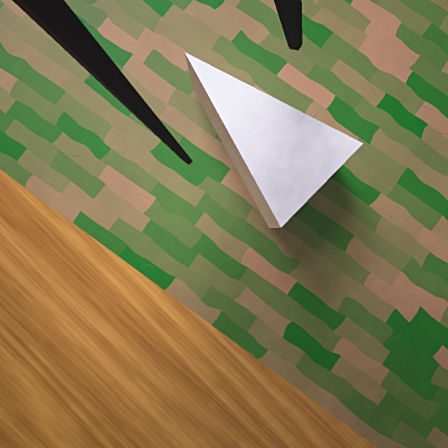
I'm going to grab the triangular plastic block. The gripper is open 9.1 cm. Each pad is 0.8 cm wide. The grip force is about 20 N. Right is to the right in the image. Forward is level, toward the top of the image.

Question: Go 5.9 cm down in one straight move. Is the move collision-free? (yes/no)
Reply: no
